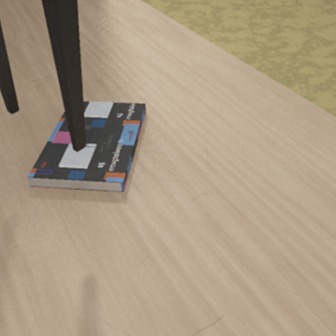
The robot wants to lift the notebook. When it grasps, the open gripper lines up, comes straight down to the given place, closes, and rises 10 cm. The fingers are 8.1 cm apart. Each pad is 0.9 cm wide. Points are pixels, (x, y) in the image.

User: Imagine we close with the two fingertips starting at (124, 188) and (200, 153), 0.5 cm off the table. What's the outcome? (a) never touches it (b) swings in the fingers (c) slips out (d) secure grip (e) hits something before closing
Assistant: e
